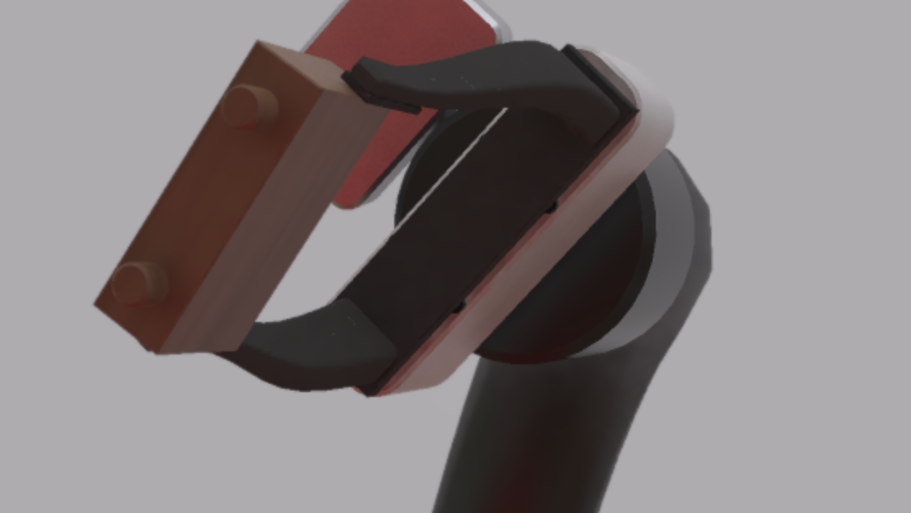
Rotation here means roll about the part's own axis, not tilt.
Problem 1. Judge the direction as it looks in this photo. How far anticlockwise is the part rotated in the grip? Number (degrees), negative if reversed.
9
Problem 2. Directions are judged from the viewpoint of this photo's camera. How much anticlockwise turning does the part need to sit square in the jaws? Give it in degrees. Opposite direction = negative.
-9
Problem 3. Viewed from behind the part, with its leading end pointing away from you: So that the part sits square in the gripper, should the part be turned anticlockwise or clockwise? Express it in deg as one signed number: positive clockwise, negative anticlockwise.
-9
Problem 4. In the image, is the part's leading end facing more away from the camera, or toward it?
Toward
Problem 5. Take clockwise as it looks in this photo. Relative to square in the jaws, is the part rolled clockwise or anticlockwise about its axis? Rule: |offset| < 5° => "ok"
Anticlockwise
